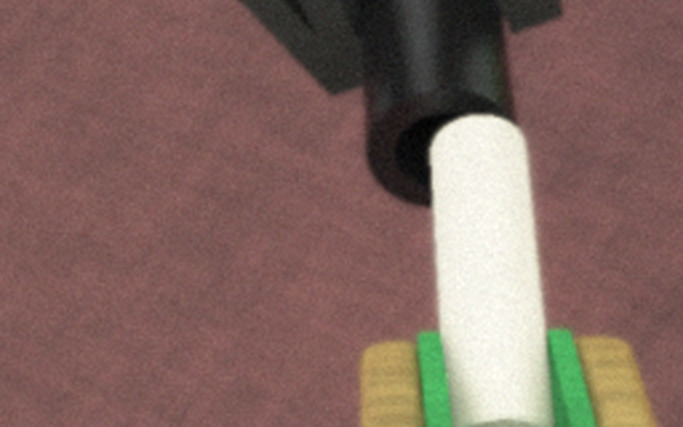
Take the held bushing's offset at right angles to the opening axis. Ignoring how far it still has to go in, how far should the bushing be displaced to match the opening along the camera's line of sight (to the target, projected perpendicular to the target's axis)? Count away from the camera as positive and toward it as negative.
+1.1 mm
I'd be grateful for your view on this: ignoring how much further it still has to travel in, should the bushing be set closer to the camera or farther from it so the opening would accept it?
farther
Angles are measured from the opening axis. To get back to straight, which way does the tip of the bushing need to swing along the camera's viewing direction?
Away from the camera
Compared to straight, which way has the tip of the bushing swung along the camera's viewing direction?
Toward the camera
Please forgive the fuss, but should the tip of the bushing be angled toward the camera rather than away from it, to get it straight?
No
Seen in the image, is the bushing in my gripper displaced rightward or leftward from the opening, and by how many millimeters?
Rightward, 2.7 mm
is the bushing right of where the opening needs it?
yes
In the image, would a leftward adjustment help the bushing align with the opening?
Yes
